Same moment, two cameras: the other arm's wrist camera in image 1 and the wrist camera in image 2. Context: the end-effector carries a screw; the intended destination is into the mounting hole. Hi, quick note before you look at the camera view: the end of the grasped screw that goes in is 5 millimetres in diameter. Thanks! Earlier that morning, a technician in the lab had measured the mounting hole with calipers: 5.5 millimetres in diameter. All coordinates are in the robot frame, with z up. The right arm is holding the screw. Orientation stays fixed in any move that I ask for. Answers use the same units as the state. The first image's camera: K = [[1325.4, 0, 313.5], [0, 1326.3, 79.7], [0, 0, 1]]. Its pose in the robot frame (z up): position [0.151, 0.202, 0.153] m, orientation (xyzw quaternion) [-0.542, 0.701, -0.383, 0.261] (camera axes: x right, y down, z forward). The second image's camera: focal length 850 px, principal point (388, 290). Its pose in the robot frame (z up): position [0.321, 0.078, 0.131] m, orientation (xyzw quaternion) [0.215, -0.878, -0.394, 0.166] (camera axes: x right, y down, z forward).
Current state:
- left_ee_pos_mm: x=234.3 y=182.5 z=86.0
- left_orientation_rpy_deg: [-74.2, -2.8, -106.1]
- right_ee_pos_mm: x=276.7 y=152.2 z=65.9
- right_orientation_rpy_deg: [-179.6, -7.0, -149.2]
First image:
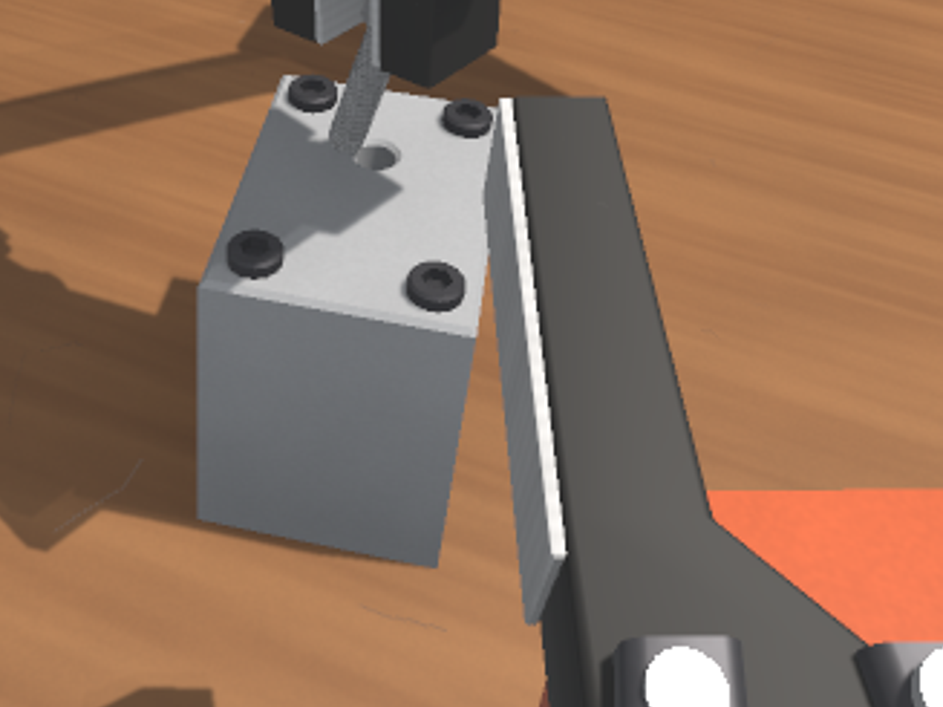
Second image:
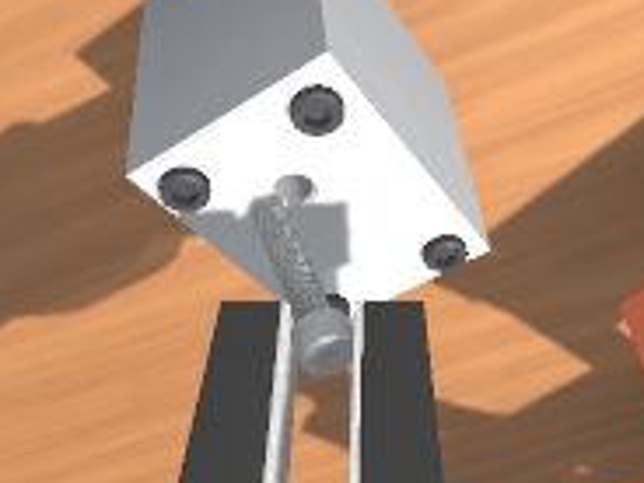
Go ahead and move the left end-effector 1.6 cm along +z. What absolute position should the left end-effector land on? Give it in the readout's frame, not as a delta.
x=234.3 y=182.5 z=102.0
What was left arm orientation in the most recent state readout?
[-74.2, -2.8, -106.1]
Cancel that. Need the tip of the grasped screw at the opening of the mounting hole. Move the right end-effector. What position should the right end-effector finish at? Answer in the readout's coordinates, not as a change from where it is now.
x=274.6 y=148.4 z=64.5
